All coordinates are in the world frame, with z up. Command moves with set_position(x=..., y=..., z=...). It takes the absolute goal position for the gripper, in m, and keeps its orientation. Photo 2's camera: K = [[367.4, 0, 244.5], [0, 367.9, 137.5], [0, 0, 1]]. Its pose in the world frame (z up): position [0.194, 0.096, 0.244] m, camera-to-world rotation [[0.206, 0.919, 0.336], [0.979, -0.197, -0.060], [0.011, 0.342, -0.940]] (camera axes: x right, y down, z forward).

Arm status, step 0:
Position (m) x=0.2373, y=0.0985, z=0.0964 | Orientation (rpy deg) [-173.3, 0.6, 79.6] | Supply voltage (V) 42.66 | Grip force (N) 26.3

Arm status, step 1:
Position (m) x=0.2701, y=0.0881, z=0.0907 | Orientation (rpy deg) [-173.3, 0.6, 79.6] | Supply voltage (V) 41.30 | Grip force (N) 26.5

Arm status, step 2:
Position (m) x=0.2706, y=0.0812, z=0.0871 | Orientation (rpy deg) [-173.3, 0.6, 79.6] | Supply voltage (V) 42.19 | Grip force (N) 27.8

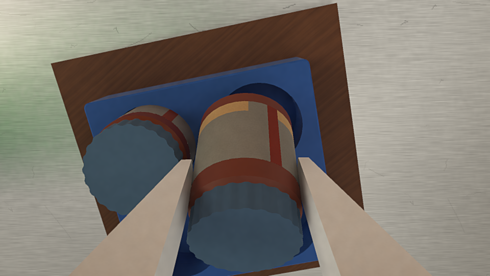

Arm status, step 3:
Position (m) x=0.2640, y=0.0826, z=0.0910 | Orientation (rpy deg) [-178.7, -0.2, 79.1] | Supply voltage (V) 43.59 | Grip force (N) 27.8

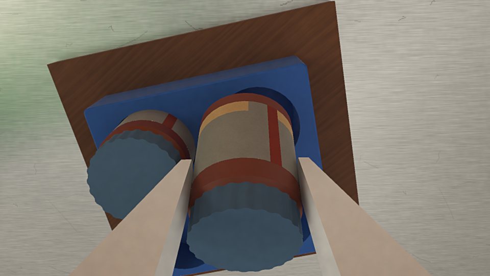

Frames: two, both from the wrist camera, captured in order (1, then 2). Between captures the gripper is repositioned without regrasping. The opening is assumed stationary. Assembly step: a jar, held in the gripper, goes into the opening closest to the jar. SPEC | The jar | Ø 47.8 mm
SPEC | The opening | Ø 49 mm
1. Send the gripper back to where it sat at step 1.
set_position(x=0.2701, y=0.0881, z=0.0907)

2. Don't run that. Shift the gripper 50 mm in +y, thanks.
set_position(x=0.2640, y=0.1326, z=0.0910)
